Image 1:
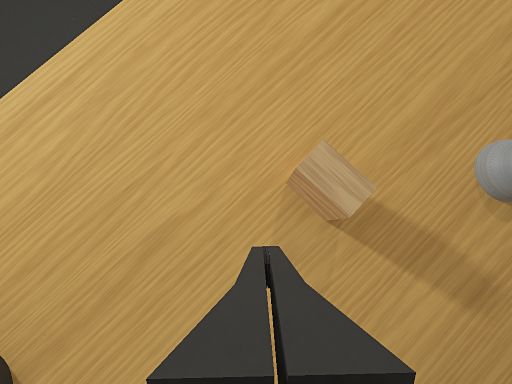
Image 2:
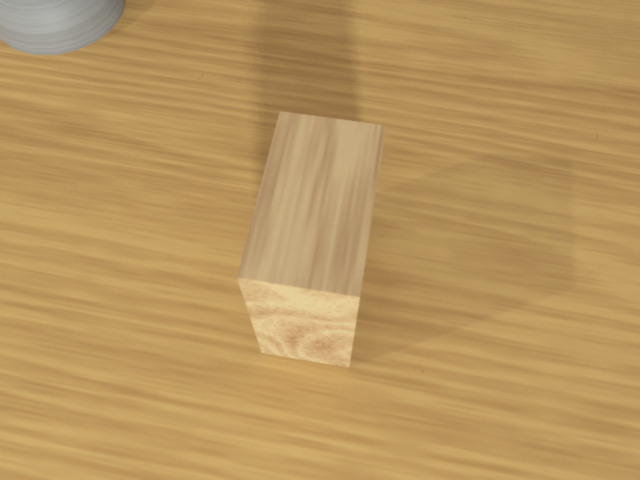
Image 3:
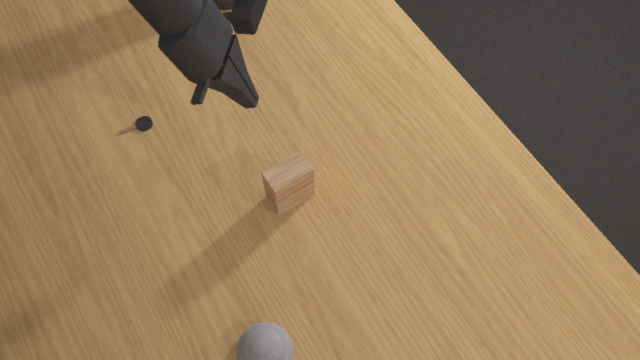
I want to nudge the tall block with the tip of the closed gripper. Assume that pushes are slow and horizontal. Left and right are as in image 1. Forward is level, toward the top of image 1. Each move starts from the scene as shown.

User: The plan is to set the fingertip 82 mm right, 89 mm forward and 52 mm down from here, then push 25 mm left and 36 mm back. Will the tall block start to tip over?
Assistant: Yes

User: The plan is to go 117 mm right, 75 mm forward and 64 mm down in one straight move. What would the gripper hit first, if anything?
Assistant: The tall block

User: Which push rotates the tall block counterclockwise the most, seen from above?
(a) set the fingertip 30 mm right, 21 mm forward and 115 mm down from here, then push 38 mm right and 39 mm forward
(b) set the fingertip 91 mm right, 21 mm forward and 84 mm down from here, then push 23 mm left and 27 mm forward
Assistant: (a)
